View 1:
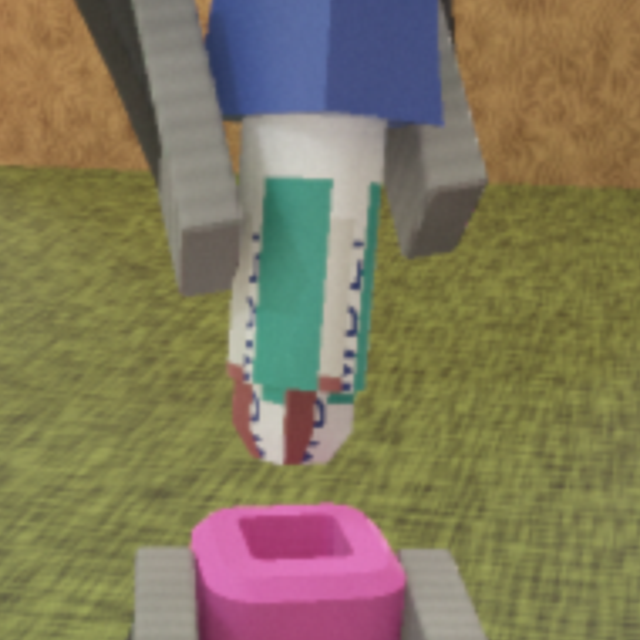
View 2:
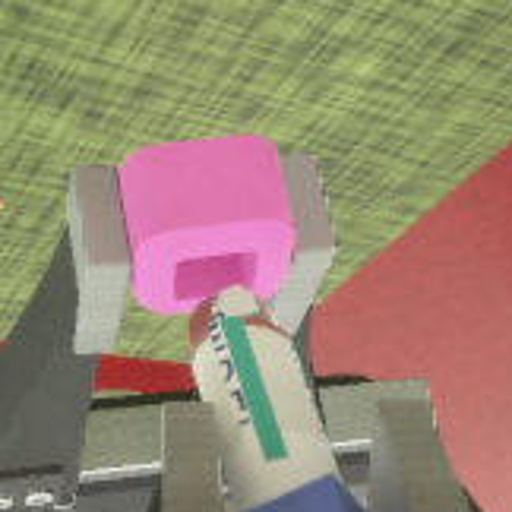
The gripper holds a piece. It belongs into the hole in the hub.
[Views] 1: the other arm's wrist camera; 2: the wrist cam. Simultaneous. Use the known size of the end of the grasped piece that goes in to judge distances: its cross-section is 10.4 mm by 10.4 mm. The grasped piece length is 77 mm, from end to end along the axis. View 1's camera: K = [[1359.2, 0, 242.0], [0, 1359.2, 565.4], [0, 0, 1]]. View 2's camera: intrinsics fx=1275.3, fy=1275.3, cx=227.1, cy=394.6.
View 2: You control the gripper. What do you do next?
Swing the piece's rear end 5° left and 11° away from the camera, pivoting on its tip. Twist it 26° clockwise, as seen from its rear end. Move the piece 0.8 mm left and 5.0 mm away from the camera. Then push it straight in.
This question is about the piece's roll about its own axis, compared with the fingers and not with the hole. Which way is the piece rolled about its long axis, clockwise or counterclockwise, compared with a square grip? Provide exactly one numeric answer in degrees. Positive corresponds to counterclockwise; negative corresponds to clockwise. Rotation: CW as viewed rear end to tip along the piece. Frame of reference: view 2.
27
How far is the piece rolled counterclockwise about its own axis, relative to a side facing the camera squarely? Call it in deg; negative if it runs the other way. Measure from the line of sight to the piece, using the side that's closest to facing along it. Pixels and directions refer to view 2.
13
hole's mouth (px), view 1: [294, 536]
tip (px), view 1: [289, 459]
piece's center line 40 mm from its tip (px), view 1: [314, 97]
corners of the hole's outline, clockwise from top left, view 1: [235, 516], [333, 513], [356, 556], [252, 561]
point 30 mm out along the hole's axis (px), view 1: [308, 278]
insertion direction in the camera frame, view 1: [-0.03, 0.90, 0.44]
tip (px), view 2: [226, 305]
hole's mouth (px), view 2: [215, 276]
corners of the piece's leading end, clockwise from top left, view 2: [195, 304], [238, 282], [257, 307], [215, 328]
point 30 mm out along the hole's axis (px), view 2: [254, 471]
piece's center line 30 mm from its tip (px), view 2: [287, 487]
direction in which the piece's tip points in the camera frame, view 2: [-0.25, -0.79, 0.56]
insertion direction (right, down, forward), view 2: [-0.18, -0.90, 0.39]
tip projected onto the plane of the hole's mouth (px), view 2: [217, 258]
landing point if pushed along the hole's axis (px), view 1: [286, 518]
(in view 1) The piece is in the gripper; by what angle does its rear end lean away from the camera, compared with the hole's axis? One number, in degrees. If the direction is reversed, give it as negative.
12
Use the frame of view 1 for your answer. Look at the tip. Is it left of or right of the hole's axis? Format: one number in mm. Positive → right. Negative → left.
-1.1
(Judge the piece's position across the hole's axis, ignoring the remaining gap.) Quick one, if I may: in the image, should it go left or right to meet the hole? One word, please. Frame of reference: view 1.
right
